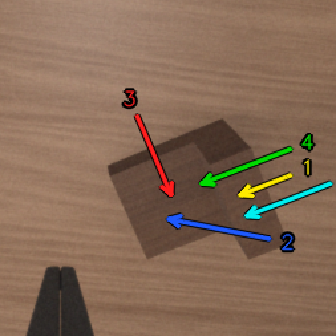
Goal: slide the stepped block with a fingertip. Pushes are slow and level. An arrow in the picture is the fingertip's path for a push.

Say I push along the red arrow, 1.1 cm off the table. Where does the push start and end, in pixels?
From (137, 116) to (171, 194)

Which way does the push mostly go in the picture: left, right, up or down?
down

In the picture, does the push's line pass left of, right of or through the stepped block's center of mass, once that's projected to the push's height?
Left of it

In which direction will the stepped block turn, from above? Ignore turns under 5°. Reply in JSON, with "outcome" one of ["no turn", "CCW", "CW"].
{"outcome": "CCW"}
